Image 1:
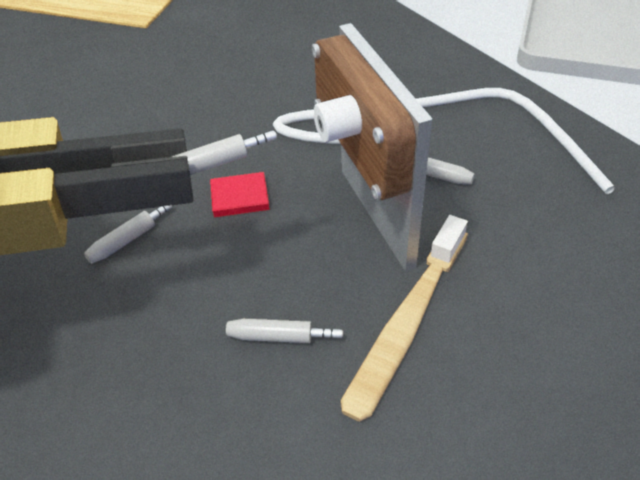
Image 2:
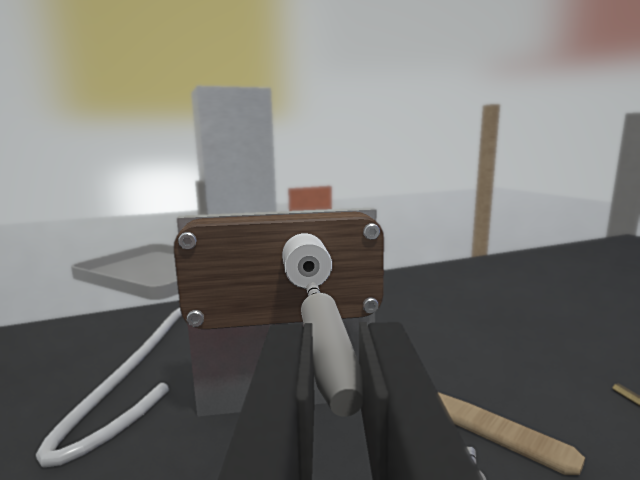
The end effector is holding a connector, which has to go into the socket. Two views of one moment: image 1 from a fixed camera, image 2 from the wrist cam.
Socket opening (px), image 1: [320, 123]
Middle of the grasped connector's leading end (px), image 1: [275, 134]
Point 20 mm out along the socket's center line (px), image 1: [274, 136]
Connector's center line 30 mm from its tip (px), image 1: [205, 157]
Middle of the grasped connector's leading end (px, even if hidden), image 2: [312, 287]
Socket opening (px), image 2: [308, 266]
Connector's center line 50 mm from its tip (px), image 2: [346, 401]
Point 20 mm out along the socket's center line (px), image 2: [316, 286]
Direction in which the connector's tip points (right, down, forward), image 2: [-0.14, -0.32, 0.94]
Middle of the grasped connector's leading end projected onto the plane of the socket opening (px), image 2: [305, 267]
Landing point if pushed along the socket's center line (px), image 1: [319, 122]
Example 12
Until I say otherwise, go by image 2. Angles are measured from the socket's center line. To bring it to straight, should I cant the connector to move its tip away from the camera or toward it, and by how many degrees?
Tip away from the camera, 4°
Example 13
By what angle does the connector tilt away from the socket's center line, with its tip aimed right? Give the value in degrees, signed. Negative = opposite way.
+1
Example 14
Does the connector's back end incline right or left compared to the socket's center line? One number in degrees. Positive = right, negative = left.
-1
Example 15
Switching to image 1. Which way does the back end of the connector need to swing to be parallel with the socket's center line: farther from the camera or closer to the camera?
Closer
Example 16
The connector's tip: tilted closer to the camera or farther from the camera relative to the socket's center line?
Closer
